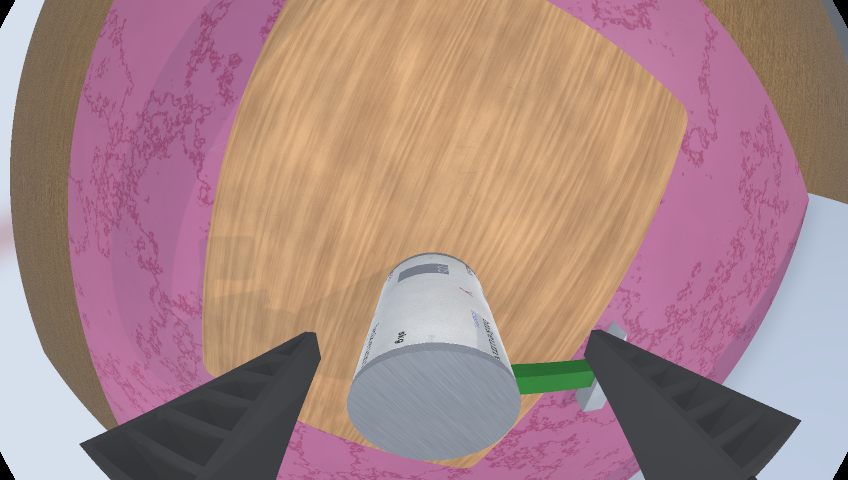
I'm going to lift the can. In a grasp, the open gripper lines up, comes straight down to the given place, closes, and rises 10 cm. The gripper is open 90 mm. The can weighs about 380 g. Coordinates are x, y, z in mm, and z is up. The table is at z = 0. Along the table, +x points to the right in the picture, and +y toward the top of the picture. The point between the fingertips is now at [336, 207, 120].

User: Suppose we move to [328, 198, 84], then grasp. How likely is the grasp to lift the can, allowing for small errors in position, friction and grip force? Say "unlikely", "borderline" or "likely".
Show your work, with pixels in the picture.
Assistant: Open fingertips: [330, 313] and [532, 315]
Their height above the table: 84 mm
Way in: clear.
The fingers overlap it by 26 mm from their tips.
They meet a corner or a slope.
That's too steep for friction to hold.
Answer: unlikely
